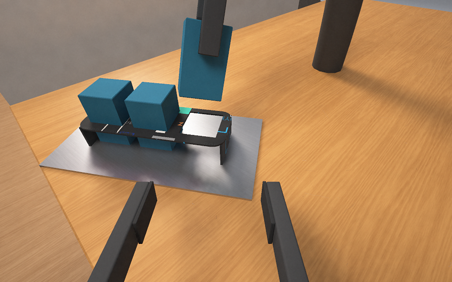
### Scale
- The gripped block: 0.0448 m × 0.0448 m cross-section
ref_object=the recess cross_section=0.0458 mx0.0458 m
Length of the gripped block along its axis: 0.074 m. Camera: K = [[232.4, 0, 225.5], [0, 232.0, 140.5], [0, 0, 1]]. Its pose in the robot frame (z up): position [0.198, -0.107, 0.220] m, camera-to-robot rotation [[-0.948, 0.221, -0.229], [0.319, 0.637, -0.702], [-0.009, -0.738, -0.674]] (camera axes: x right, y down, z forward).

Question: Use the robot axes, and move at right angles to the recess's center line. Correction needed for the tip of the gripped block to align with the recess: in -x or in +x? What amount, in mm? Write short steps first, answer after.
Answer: Move right ≈ 1.0 mm, along [-0.98, 0.18, 0.00]
Move away from the camera ≈ 0.5 mm, along [-0.18, -0.98, 0.00]
x: 1.0 × -0.98 + 0.5 × -0.18 = -1.1 mm
Final answer: -x, 1.1 mm

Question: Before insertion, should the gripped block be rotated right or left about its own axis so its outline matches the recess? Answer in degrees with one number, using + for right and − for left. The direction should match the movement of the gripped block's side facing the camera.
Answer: -22

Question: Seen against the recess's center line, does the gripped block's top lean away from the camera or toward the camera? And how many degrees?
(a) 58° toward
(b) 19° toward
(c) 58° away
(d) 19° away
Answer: d

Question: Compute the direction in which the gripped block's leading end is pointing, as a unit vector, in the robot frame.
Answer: [0.27, 0.28, -0.92]

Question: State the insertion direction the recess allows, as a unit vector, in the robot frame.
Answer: [0.00, 0.00, -1.00]

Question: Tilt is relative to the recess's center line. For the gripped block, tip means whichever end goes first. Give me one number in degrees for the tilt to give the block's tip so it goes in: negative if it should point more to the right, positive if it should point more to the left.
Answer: -13°

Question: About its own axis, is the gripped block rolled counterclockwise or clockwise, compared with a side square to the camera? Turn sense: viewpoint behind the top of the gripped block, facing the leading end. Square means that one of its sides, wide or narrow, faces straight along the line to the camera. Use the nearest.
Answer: counterclockwise

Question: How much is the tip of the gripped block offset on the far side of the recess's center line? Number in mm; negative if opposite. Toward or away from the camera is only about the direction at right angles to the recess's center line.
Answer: -0.5
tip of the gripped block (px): (198, 94)
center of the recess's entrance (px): (202, 123)
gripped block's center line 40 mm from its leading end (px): (202, 58)
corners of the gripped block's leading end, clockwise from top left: (178, 88), (213, 93), (220, 101), (179, 96)
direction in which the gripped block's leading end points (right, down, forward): [-0.16, 0.92, 0.36]
